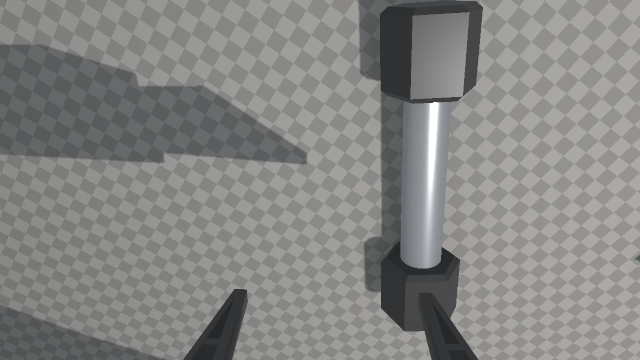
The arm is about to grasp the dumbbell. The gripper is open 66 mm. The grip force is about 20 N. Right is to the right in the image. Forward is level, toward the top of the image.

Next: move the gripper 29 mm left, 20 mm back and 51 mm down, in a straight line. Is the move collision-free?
Yes.

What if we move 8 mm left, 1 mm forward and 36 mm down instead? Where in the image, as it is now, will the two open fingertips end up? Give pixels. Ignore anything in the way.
(244, 240) and (387, 243)

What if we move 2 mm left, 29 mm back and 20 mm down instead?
(254, 315) and (399, 318)
